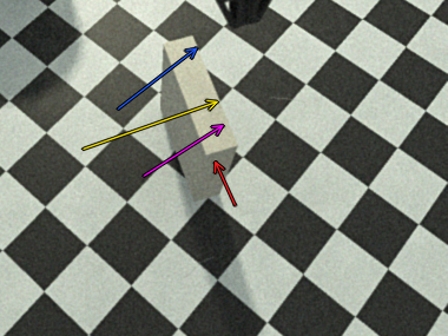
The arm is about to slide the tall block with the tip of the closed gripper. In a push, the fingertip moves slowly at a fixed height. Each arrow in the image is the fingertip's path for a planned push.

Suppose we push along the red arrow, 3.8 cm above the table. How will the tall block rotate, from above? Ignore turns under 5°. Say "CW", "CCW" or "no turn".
no turn
